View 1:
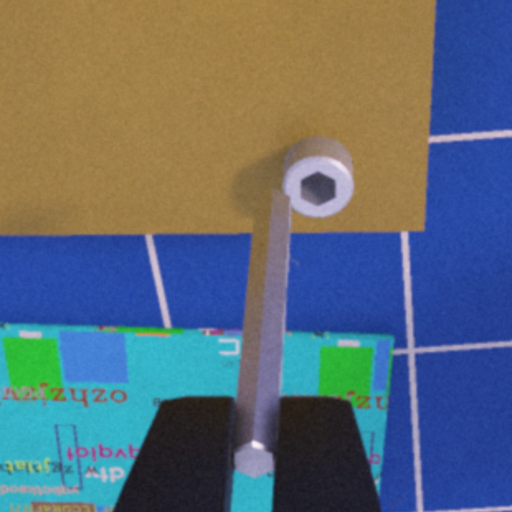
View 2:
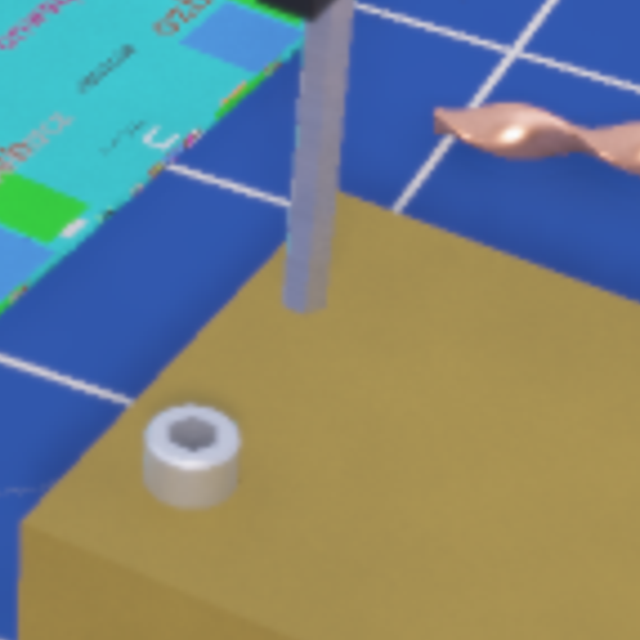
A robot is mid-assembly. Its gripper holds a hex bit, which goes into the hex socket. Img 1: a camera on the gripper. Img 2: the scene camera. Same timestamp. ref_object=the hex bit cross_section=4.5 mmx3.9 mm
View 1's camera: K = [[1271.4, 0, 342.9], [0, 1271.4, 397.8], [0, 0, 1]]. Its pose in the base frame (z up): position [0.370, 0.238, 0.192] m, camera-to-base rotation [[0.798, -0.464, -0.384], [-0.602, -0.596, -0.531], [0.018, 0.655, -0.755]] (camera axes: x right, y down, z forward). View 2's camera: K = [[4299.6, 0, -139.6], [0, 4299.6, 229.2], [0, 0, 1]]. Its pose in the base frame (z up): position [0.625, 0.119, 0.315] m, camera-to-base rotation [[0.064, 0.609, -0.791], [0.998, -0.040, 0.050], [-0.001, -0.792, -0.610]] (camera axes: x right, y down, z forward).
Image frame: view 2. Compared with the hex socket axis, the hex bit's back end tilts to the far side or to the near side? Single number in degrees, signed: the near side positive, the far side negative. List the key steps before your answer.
Tip at (304, 302)
30 mm back along its center line: (327, 31)
If it were straight, that would be at (325, 34)
The difference has a component of 3.2 px to the far side
At about 6.5 px/mm, that's 3.2 / 6.5 = 0.5 mm
Its back end leans asin(0.5 / 30) = 1° that way, so its tip points to the near side
Final answer: -1
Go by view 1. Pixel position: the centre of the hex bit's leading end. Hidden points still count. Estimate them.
(273, 203)
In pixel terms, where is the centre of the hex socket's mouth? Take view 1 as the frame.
(318, 189)
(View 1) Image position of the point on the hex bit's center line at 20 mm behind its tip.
(265, 310)
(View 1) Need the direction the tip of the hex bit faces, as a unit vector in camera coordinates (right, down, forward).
[0.00, -0.66, 0.75]
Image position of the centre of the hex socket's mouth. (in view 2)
(193, 433)
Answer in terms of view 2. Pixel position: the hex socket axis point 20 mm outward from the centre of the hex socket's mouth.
(203, 266)
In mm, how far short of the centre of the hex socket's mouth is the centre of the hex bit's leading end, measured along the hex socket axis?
16.1 mm
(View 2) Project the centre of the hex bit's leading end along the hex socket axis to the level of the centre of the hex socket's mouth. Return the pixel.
(293, 435)
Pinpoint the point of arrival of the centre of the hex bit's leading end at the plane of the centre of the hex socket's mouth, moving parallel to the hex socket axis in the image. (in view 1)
(276, 133)
